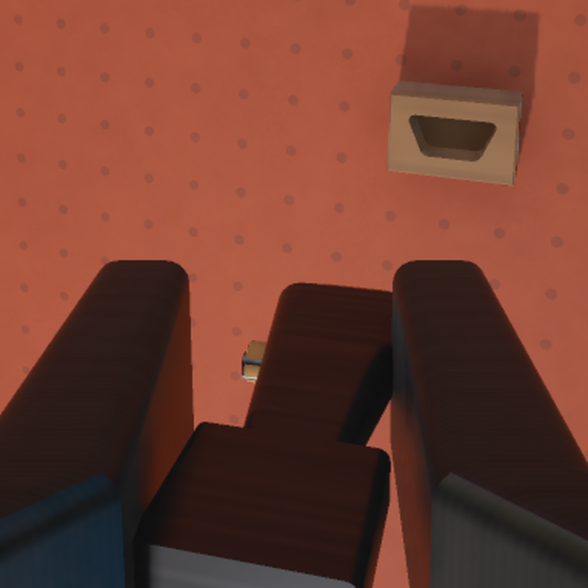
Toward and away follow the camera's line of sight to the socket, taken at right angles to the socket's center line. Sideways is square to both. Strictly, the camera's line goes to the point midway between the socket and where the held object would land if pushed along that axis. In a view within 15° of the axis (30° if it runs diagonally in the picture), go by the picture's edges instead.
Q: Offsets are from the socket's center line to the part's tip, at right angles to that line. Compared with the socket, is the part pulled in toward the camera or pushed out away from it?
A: Pushed out
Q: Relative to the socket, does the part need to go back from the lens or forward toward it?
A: Forward toward the lens, 9.4 mm.
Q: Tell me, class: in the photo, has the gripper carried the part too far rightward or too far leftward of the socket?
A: It has carried it too far leftward.
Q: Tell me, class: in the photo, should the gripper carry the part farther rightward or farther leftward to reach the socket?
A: It should carry it farther rightward.
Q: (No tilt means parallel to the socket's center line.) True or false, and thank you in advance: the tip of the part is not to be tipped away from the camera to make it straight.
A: True
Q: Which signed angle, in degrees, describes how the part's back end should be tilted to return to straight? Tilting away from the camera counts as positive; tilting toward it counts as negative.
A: +3°
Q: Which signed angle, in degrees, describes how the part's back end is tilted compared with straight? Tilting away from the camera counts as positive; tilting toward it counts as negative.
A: -3°
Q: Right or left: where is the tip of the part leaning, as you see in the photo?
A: left
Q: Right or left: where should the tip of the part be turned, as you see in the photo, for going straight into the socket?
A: right
